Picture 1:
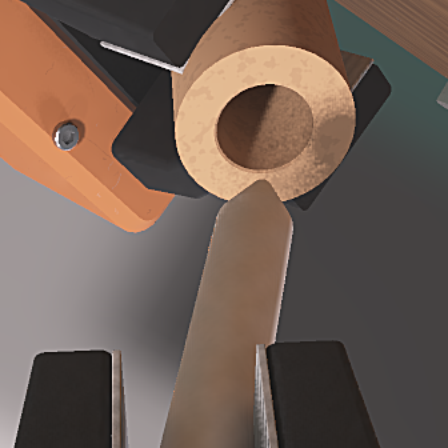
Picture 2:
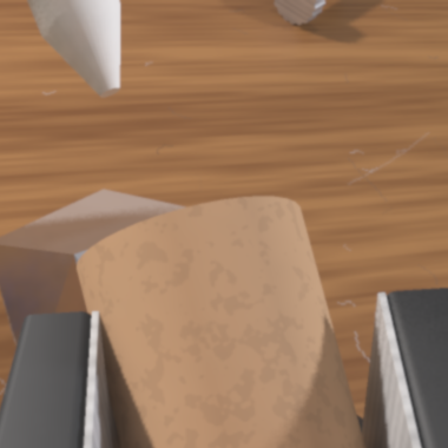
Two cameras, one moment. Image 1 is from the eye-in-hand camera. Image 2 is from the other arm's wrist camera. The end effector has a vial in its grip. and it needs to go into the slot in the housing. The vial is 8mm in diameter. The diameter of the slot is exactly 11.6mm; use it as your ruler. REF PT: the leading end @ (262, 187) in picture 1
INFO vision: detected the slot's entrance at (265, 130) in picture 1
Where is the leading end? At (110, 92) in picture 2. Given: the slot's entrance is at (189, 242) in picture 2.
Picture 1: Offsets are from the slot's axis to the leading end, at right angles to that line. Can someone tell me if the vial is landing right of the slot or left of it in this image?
It's landing left of it.
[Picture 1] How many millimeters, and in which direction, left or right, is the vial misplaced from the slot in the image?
1.3 mm, left
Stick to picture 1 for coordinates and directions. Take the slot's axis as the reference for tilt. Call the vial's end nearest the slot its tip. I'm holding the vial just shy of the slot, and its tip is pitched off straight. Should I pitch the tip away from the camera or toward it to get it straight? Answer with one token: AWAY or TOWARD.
TOWARD
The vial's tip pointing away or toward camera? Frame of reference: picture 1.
away
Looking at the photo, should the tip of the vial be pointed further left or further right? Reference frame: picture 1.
It should be pointed further left.
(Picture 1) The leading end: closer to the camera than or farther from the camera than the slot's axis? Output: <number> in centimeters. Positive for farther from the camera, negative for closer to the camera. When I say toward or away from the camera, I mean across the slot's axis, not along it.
-0.34
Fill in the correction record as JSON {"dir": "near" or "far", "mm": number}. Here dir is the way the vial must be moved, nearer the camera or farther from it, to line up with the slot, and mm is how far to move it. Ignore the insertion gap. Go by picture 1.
{"dir": "far", "mm": 3.4}
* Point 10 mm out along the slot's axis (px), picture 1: (272, 178)
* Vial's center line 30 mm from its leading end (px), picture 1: (223, 378)
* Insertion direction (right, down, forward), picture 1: [-0.01, -0.75, 0.66]
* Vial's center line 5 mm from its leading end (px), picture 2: (89, 42)
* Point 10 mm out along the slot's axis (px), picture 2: (162, 141)
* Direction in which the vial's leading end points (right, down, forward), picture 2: [0.38, 0.92, 0.08]
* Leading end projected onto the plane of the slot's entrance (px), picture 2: (151, 252)
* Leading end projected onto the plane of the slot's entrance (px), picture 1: (250, 107)
